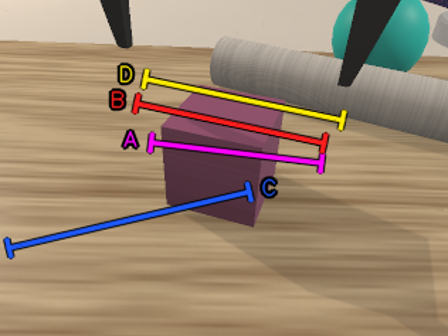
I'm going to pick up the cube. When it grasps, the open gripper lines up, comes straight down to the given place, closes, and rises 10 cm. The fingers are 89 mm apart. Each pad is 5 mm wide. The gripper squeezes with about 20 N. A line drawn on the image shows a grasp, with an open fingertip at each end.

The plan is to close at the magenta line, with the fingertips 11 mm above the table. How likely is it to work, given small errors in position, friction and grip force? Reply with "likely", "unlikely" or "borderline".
likely
